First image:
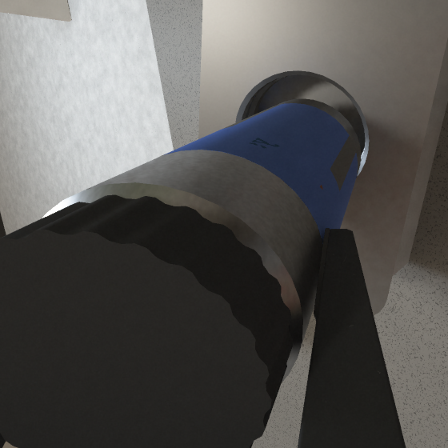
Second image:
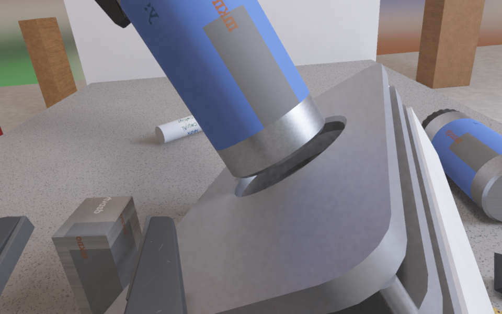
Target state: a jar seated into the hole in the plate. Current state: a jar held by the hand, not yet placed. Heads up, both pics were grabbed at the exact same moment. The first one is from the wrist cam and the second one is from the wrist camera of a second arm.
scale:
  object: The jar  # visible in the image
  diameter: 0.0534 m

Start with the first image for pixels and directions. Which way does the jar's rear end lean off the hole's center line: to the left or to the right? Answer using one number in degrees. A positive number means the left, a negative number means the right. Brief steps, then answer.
Leading end at [307, 153]
50 mm back along its center line: [273, 190]
If it were straight, that would be at [278, 190]
The difference has a component of 5.1 px to the left
At about 2.79 px/mm, that's 5.1 / 2.79 = 1.8 mm
Its rear end leans asin(1.8 / 50) = 2° that way, so its leading end points to the right
So: 2
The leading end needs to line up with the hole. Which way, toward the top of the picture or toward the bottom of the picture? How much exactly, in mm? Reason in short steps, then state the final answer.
Leading end at [307, 153], hole at [302, 139]
Gap along the axis ≈ 2.2 mm
Pushed straight in, it lands at [308, 151]
Its miss has a component of 12.0 px toward the bottom of the picture
Scale that way ≈ 1.97 px/mm
Offset = 12.0 / 1.97 = 6.1 mm
So: Up, 6.1 mm
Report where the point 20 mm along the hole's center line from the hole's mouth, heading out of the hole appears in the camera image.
[292, 150]
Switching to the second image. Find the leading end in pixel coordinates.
[279, 149]
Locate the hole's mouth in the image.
[285, 154]
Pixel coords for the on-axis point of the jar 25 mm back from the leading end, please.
[252, 106]
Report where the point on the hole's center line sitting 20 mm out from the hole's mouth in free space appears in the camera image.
[262, 119]
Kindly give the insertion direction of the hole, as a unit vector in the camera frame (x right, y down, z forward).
[0.56, 0.81, 0.20]
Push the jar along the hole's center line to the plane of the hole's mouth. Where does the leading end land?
[281, 152]
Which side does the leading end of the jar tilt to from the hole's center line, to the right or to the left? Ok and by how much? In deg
Left, 2 degrees
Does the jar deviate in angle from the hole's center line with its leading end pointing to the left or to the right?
Left
